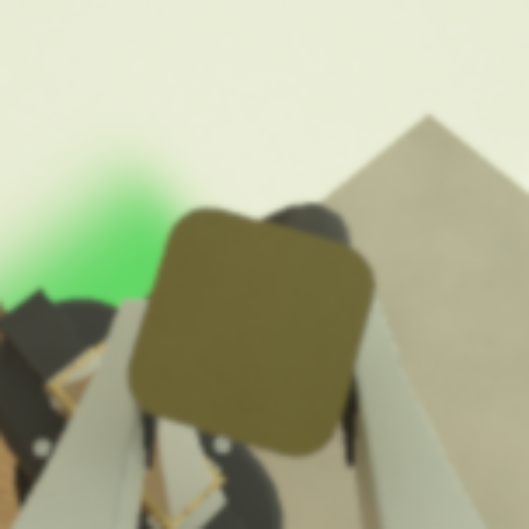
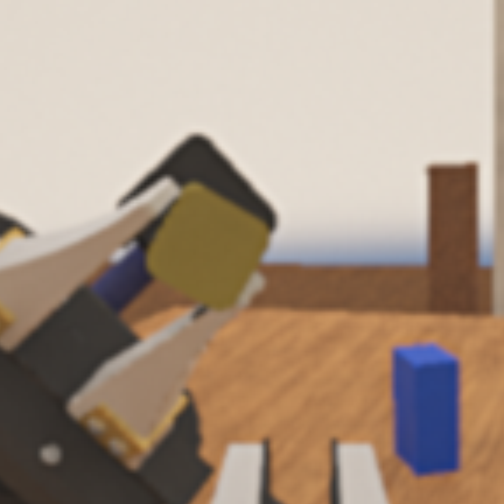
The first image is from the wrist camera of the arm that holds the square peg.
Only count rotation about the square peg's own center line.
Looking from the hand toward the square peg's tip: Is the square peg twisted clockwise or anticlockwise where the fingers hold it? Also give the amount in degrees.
Clockwise, 17 degrees
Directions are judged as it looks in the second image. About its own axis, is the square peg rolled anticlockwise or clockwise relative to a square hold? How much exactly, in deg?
Anticlockwise, 17 degrees
